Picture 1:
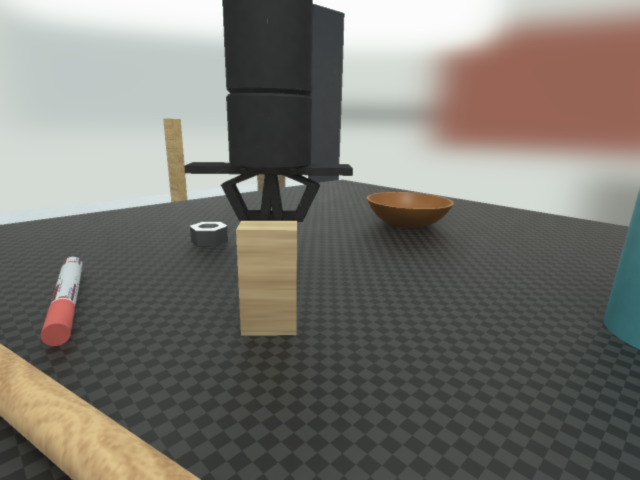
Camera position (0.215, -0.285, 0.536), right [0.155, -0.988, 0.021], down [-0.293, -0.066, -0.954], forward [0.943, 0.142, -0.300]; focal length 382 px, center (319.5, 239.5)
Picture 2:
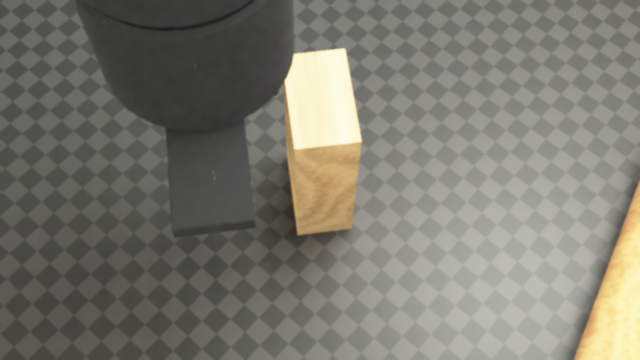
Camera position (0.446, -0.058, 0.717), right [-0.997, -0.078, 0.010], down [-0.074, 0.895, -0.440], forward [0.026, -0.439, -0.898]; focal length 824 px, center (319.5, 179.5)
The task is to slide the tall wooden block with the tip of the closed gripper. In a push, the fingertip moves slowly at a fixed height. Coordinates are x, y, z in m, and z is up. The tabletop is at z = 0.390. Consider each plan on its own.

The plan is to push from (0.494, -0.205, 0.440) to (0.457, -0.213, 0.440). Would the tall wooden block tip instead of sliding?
Yes.

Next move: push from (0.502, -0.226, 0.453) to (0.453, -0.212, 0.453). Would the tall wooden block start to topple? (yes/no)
yes
